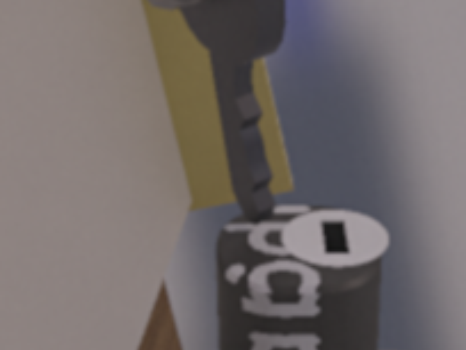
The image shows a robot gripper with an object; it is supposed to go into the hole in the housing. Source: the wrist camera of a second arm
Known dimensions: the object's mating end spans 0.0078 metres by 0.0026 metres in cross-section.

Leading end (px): (258, 218)
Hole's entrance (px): (334, 237)
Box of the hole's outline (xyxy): [320, 220, 350, 254]
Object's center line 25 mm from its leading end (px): (230, 42)
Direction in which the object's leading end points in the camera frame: [0.13, 0.90, 0.41]
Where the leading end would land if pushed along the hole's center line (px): (258, 232)
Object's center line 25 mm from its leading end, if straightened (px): (256, 37)
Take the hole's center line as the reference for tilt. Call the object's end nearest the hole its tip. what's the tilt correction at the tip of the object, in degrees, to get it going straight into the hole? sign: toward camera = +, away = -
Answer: +3°
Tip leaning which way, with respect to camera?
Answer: Away from the camera.
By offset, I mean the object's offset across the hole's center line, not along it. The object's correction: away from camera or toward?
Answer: Toward the camera.
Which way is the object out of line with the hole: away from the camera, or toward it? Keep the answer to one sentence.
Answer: It is out of line away from the camera.
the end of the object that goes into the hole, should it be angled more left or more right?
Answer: left
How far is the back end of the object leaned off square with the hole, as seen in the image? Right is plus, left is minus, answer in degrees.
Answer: -7°
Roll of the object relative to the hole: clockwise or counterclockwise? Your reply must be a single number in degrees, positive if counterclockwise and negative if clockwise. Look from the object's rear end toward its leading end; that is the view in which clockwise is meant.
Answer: 29
